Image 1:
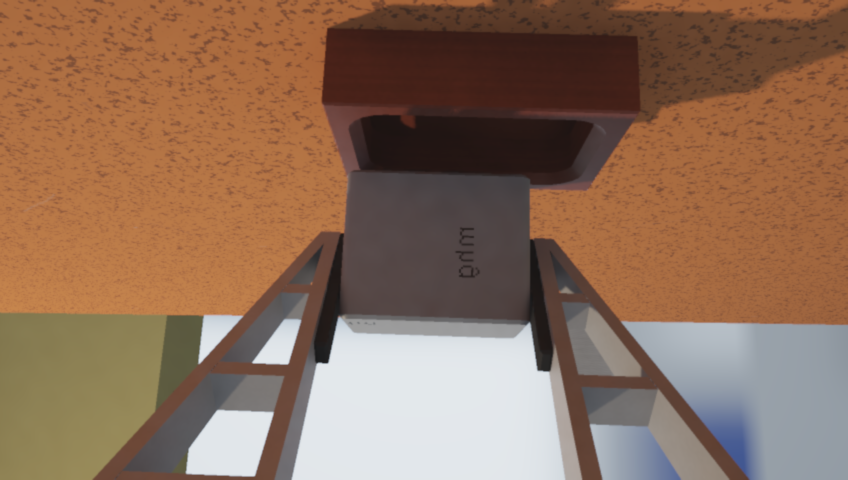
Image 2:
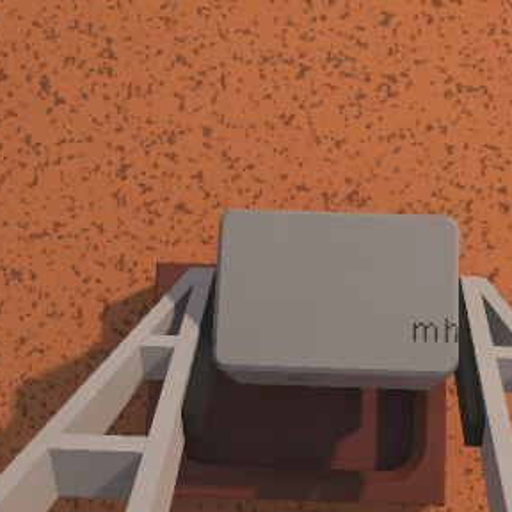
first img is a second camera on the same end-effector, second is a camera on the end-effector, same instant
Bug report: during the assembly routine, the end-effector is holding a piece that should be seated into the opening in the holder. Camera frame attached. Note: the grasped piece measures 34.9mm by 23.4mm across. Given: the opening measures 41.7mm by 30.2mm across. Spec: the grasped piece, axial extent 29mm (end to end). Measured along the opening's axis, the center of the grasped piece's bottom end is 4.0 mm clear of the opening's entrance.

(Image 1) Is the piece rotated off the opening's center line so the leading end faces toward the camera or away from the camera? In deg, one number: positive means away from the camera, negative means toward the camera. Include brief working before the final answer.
If it were straight, the piece would be seen about 72° from end-on
It's seen about 72° from end-on
Its tail end leans 72 - 72 = 0°
Answer: 0
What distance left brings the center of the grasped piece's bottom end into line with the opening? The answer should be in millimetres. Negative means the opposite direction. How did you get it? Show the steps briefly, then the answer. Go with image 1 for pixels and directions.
Leading end at [438, 190], opening at [473, 153]
Gap along the axis ≈ 4.0 mm
Pushed straight in, it lands at [438, 171]
Its miss has a component of 33.7 px left
Scale that way ≈ 5.03 px/mm
Offset = 33.7 / 5.03 = 6.7 mm
Answer: -6.7
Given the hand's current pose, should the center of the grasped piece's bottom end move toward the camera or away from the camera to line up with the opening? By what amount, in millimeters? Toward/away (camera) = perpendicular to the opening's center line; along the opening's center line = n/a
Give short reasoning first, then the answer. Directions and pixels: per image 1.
Leading end at [438, 190], opening at [473, 153]
Gap along the axis ≈ 4.0 mm
Pushed straight in, it lands at [438, 171]
Its miss has a component of 18.4 px away from the camera
Scale that way ≈ 1.76 px/mm
Offset = 18.4 / 1.76 = 10.5 mm
Answer: toward, 10.5 mm
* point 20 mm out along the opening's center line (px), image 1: [471, 255]
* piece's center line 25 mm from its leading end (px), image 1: [434, 311]
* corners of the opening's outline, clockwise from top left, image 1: [356, 118], [600, 125], [567, 182], [371, 176]
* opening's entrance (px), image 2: [297, 380]
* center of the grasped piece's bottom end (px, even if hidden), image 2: [335, 318]
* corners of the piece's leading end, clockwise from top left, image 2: [242, 253], [433, 259], [431, 386], [236, 379]
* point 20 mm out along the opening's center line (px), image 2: [292, 371]
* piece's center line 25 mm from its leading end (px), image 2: [336, 294]
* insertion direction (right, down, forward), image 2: [0.02, 0.18, 0.98]
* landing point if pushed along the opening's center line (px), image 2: [335, 322]
